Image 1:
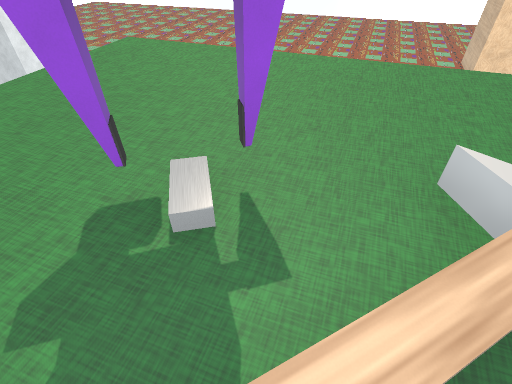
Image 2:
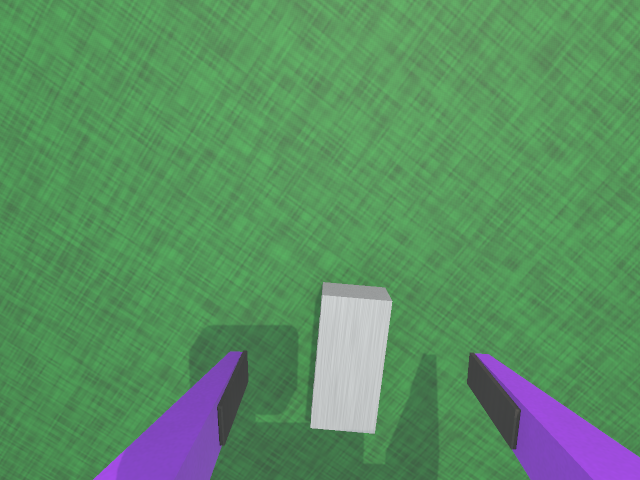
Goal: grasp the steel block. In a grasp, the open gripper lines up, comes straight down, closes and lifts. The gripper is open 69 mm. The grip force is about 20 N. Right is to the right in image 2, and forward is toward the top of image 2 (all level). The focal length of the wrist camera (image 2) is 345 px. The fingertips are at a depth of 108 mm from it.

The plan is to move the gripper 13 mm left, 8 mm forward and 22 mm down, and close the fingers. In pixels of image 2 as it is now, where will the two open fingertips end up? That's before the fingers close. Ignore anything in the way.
(225, 313) and (409, 314)

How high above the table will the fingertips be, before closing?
7 mm

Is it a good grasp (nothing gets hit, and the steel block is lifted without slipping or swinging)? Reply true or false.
true

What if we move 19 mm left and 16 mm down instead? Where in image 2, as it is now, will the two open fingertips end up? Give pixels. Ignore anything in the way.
(206, 341) and (397, 342)

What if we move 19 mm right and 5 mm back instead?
(309, 382) and (528, 384)
